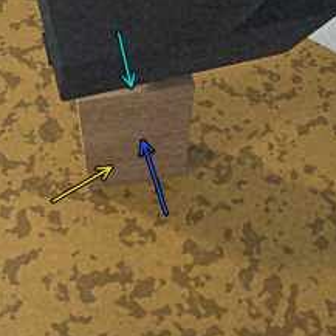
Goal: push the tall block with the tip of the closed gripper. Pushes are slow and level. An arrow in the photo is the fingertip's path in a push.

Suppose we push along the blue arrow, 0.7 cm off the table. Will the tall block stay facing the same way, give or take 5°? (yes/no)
no

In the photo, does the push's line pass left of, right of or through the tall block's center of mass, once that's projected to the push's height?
Right of it

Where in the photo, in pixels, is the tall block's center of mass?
(132, 121)

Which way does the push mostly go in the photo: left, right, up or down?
up
